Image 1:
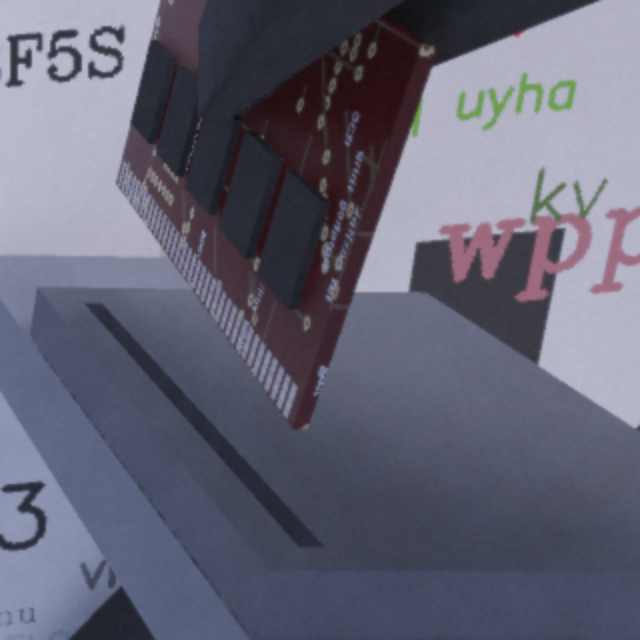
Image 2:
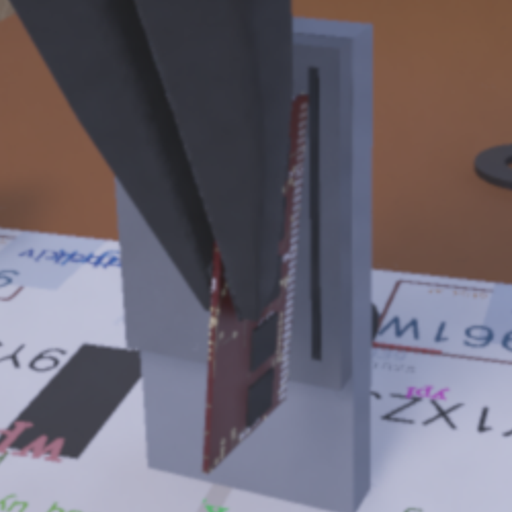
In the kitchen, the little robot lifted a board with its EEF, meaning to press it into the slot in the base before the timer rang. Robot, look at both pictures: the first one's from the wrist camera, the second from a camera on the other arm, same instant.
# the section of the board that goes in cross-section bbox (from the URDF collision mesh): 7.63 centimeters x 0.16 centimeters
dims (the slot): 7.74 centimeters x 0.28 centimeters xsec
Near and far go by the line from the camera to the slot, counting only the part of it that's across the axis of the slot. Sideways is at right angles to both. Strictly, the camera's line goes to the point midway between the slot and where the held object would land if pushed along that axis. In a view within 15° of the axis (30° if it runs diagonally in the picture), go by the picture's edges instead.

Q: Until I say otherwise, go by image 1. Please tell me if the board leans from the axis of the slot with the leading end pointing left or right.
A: Left
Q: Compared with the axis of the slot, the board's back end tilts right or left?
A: Right
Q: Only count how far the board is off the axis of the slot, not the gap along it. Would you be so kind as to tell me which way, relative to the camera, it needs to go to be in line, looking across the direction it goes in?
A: Toward the camera
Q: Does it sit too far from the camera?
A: Yes.
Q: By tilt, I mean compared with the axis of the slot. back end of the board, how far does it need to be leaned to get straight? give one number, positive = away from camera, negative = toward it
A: +3°
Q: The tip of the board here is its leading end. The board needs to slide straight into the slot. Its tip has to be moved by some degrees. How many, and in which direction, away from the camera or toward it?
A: 3 degrees, toward the camera.
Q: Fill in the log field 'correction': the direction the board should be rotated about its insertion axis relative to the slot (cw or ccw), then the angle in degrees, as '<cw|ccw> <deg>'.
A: ccw 3
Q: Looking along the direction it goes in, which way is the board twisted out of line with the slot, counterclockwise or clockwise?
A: It's twisted 3° clockwise out of line.
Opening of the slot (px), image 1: (182, 402)
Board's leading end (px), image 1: (193, 286)
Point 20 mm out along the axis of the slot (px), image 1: (213, 248)
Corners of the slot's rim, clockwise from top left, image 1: (84, 304), (103, 304), (322, 544), (296, 543)
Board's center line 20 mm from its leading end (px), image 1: (239, 125)
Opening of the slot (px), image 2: (315, 219)
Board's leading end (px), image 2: (294, 251)
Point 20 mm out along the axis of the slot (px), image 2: (282, 252)
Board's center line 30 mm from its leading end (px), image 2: (232, 296)
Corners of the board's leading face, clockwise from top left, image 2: (301, 100), (308, 101), (286, 392), (280, 390)
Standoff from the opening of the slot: 1.47 cm
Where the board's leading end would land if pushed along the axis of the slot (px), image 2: (317, 226)
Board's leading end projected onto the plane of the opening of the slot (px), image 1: (171, 396)
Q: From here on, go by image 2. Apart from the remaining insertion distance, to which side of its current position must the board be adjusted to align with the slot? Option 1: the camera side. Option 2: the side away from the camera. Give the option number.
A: 1
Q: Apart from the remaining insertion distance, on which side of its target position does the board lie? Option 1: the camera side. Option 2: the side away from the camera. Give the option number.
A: 2
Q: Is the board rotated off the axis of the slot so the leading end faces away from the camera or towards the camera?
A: Away
